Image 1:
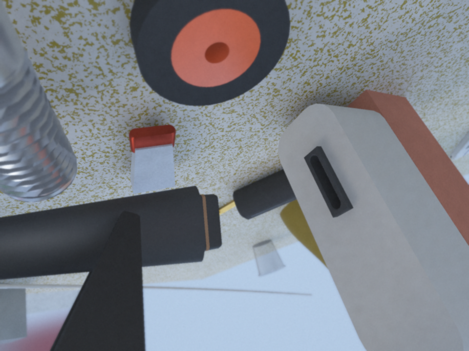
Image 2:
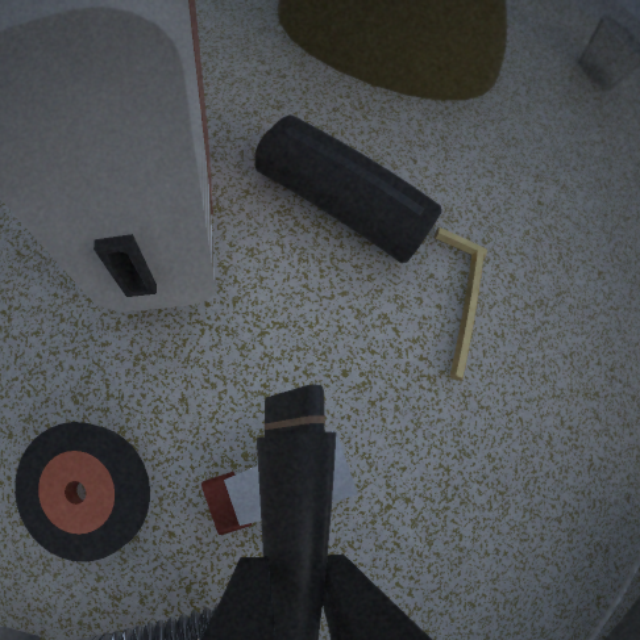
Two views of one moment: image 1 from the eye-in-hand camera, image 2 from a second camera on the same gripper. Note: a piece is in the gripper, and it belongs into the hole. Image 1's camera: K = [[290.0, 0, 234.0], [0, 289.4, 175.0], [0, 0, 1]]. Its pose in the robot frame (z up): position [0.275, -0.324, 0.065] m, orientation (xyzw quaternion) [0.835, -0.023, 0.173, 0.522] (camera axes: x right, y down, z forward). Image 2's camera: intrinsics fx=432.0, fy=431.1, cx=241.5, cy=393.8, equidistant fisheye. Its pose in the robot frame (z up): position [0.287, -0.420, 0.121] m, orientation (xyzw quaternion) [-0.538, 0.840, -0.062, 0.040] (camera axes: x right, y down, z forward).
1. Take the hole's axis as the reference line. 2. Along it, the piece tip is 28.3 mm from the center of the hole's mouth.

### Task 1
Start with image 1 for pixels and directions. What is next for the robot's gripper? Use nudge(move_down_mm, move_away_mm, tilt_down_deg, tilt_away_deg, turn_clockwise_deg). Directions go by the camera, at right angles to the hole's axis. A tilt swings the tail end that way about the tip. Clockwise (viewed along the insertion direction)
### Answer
nudge(-9.6, -31.5, 2, 4, -22)
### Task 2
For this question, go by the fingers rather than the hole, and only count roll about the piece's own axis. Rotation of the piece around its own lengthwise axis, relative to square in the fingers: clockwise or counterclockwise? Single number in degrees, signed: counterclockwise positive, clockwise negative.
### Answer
-22
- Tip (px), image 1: [217, 220]
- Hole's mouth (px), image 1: [324, 181]
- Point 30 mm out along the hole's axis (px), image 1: [259, 187]
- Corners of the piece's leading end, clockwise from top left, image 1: [213, 196], [217, 195], [222, 246], [217, 245]
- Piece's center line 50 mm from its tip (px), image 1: [75, 238]
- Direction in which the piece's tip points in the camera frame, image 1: [0.79, -0.01, 0.61]
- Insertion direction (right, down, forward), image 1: [0.83, -0.05, 0.55]
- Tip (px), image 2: [291, 392]
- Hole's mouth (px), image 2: [128, 275]
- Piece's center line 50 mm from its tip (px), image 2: [290, 628]
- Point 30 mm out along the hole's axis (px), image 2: [131, 411]
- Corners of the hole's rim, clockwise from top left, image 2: [105, 254], [125, 252], [147, 292], [131, 294]
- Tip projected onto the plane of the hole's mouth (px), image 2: [277, 266]
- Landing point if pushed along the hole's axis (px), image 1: [271, 212]
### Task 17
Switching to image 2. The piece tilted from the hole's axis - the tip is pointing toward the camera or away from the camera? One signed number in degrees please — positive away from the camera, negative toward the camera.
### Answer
0
